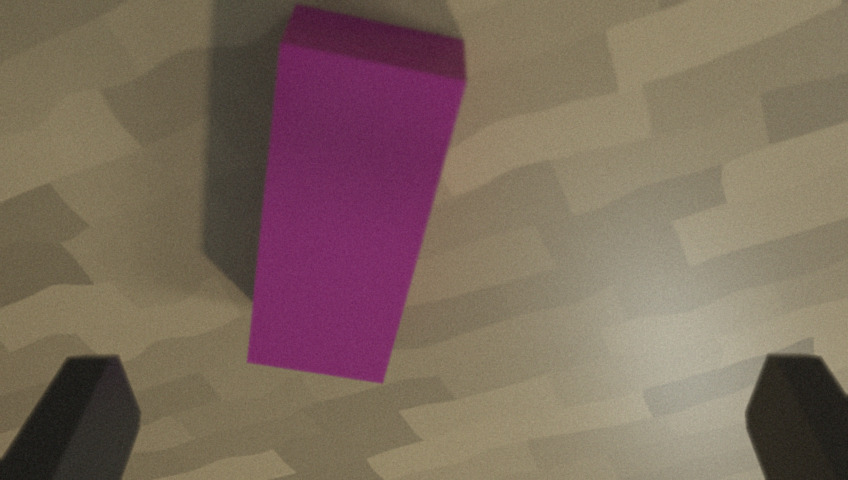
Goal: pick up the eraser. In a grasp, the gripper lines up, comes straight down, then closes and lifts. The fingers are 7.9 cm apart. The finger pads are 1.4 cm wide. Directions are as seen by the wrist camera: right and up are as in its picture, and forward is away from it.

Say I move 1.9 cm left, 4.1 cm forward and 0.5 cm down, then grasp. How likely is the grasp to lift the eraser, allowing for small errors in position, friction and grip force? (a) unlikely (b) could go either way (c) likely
b
